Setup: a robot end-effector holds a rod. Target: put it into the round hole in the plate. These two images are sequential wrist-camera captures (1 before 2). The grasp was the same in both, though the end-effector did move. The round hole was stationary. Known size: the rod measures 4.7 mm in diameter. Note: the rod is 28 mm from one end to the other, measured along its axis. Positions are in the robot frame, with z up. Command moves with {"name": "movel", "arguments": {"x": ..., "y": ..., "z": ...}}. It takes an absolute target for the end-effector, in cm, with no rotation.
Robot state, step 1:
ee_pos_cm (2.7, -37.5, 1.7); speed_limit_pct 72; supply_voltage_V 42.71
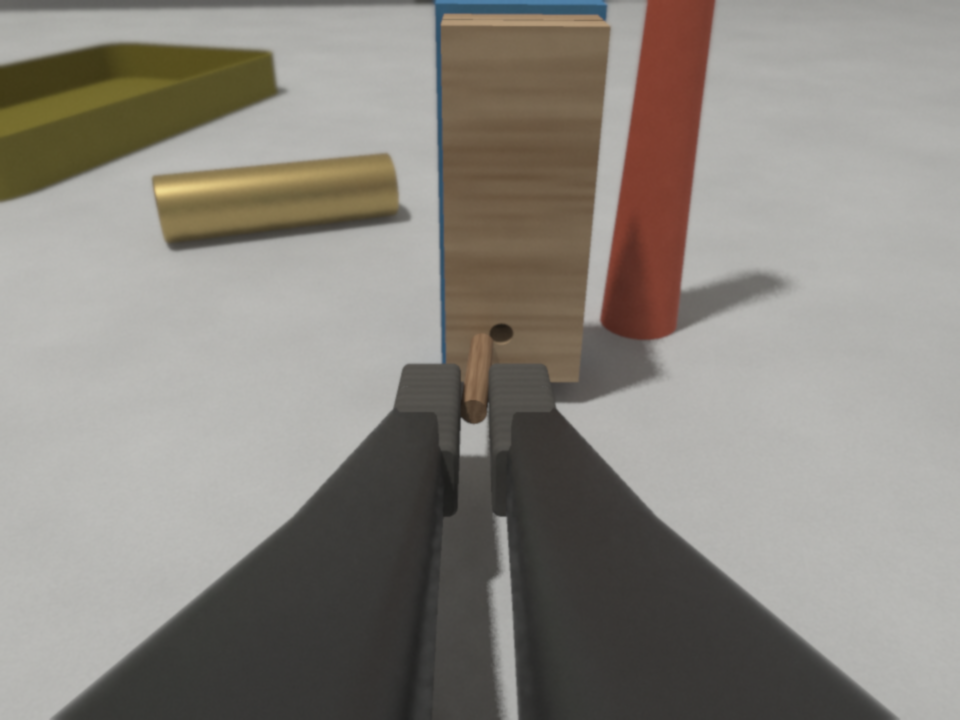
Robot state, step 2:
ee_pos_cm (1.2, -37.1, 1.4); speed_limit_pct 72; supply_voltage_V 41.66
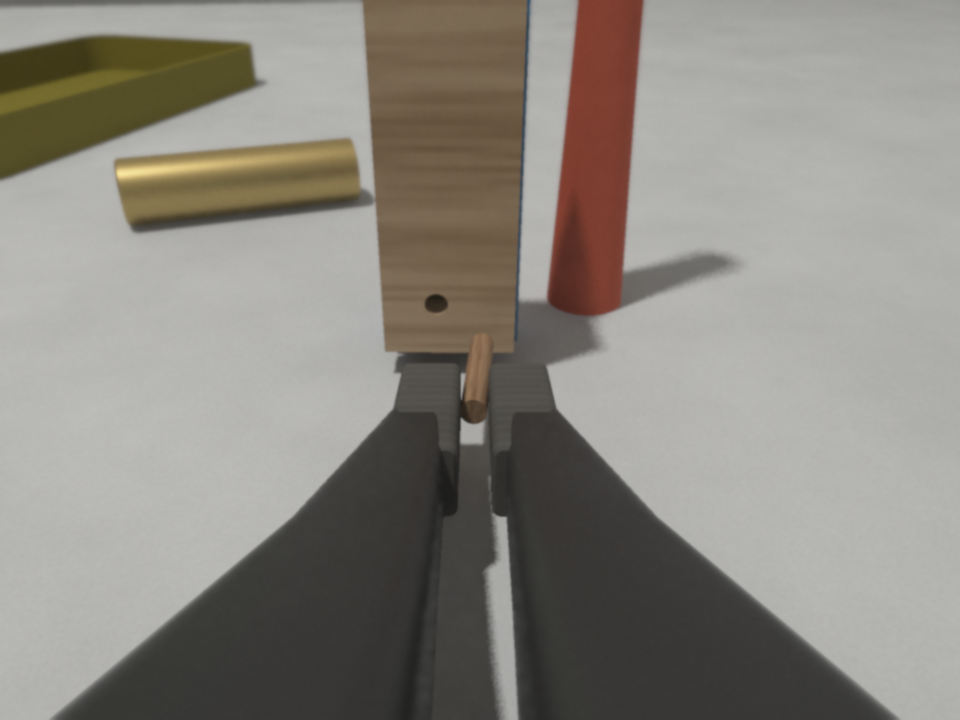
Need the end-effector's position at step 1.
(2.7, -37.5, 1.7)

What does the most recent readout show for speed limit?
72%
